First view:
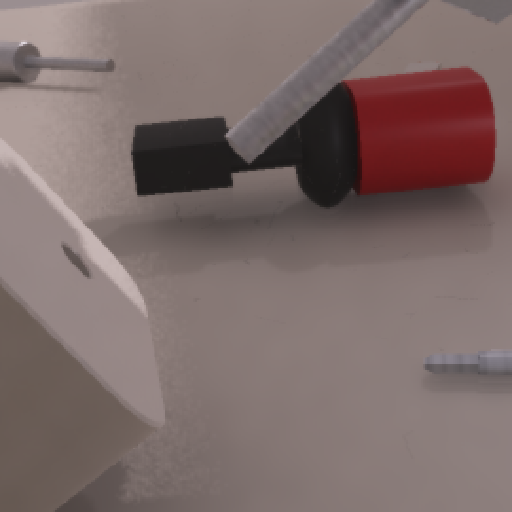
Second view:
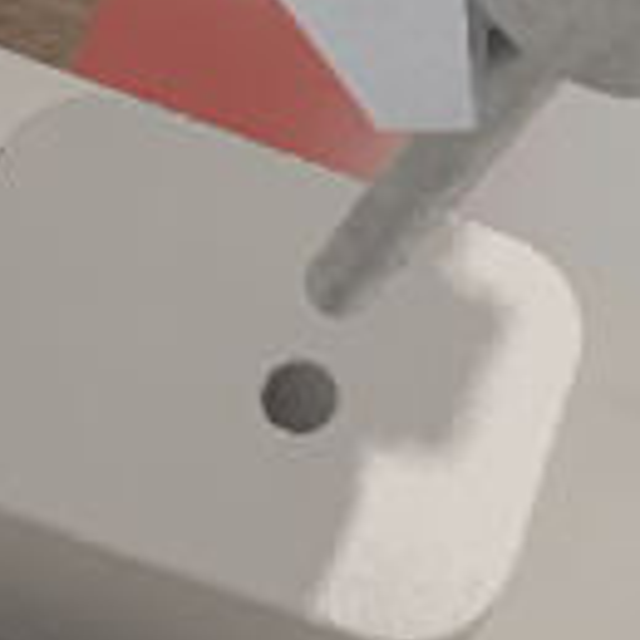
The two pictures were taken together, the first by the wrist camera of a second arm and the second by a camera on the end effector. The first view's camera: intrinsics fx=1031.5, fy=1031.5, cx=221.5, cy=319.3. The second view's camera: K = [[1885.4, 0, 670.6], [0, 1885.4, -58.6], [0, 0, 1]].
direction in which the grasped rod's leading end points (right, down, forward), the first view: [-0.74, 0.67, -0.01]
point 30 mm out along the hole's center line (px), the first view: (243,121)
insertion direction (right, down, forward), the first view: [-0.77, 0.62, 0.15]
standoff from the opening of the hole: 26.9 mm
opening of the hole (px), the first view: (77,260)
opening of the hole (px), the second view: (300,395)
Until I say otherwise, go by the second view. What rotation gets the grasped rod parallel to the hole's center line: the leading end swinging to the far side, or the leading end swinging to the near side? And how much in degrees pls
near side, 1°
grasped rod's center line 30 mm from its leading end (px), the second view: (492,96)
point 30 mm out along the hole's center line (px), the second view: (349,227)
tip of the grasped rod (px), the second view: (340,283)
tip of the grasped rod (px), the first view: (237,149)
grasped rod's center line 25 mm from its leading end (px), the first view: (371,27)
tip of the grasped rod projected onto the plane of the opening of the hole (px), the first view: (89,271)
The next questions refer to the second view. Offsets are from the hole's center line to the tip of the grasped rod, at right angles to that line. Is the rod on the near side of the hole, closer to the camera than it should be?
Yes
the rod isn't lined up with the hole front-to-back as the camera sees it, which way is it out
forward, toward the camera
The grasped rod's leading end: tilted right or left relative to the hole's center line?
left
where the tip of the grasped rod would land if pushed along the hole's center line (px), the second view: (297,428)
